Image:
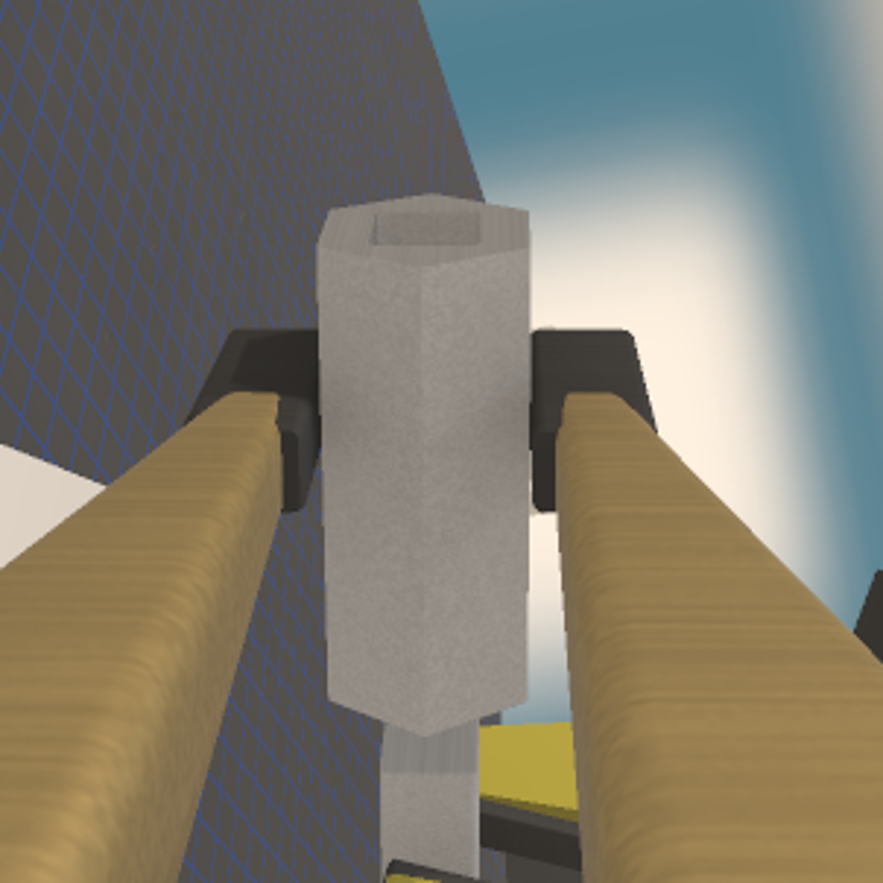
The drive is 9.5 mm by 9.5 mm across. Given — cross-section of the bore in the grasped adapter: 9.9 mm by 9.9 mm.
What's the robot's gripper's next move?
It's lined up and straight, so push it straight on.

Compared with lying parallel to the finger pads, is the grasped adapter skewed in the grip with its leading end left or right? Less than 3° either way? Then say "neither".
neither

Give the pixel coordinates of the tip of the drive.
(430, 741)

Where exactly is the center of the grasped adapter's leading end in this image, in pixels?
(430, 669)

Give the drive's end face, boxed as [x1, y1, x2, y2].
[378, 711, 479, 773]

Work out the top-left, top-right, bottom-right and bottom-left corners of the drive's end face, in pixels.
(386, 711), (479, 712), (478, 773), (378, 772)

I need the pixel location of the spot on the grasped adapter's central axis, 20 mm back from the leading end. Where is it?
(428, 481)

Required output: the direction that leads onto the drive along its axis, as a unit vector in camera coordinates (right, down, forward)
[0.00, 0.97, 0.23]

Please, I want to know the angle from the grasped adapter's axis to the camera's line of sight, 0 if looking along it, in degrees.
56

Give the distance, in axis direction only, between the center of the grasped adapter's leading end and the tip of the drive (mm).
8

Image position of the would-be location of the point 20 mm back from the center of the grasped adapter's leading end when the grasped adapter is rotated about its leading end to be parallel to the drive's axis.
(428, 481)

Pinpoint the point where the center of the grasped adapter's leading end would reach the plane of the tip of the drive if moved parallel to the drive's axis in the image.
(431, 741)
